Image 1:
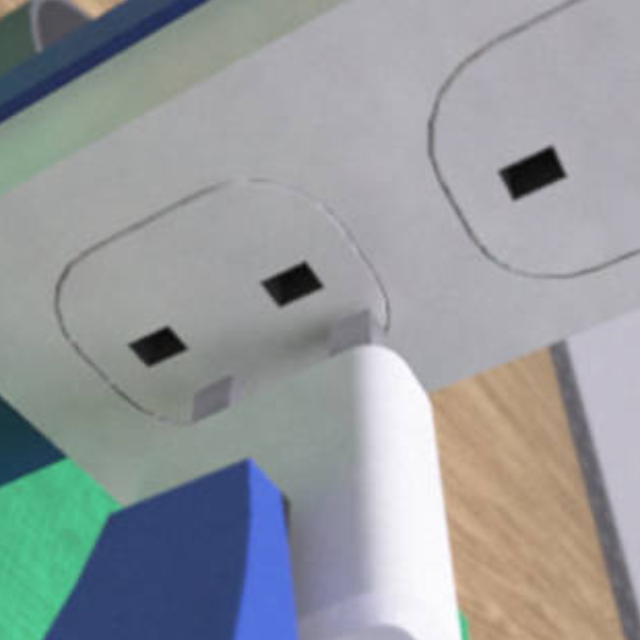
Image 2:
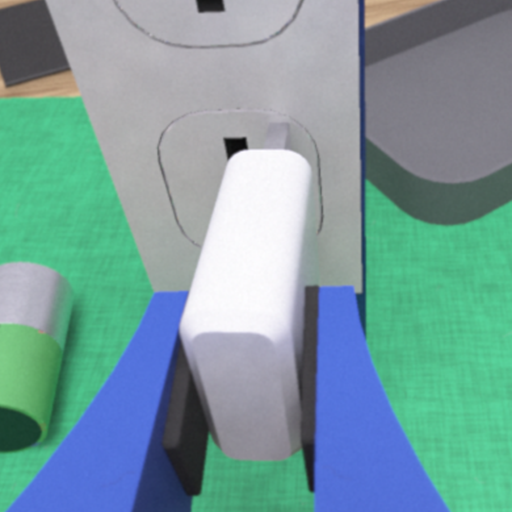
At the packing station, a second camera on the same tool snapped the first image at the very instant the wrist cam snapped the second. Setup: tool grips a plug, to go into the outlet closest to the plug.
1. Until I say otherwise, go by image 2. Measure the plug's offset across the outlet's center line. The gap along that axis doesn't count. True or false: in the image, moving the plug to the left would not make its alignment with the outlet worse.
True
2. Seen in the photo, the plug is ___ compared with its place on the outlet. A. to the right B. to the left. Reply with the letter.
A
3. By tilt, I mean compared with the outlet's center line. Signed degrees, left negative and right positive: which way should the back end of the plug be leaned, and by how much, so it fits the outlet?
+4°
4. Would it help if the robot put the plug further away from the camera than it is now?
Yes
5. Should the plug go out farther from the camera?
Yes
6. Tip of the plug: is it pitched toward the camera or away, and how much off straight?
Away, 4°
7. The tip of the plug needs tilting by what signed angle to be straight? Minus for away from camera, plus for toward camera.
+4°
